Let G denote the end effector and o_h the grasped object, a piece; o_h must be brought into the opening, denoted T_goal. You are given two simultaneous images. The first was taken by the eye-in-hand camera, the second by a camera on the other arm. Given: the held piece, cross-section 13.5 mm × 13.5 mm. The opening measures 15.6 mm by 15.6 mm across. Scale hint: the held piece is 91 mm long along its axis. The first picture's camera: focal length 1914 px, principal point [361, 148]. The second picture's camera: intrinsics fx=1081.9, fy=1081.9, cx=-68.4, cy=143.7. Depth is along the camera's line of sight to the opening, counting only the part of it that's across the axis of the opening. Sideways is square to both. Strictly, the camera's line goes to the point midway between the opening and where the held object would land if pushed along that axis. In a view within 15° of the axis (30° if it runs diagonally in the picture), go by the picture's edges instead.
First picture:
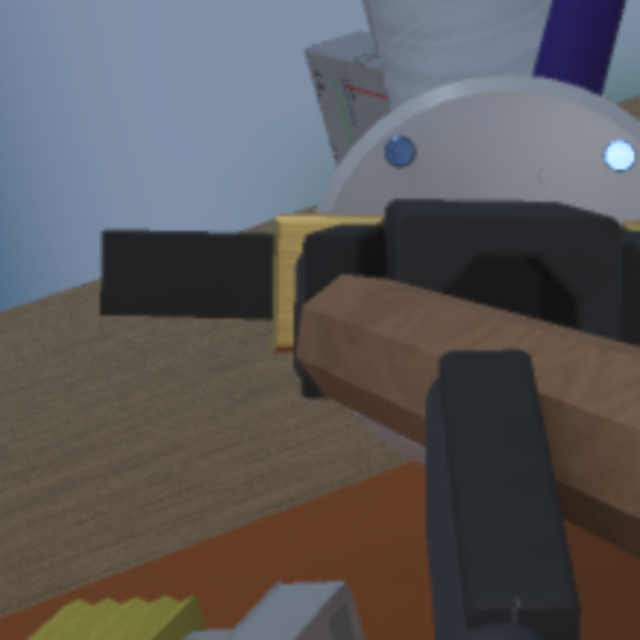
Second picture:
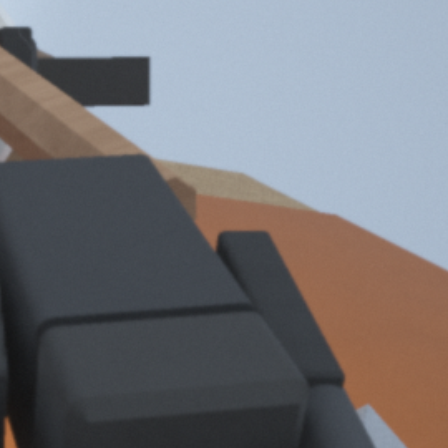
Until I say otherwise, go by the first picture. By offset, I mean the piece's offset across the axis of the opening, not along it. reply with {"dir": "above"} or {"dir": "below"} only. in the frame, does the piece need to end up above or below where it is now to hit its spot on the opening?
{"dir": "above"}
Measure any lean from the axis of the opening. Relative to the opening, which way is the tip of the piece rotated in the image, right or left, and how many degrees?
Left, 16 degrees
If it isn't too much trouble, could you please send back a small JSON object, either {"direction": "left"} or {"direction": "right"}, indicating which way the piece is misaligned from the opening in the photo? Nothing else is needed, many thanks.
{"direction": "left"}
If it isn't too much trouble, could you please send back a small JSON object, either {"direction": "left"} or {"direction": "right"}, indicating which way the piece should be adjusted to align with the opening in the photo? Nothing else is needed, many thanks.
{"direction": "right"}
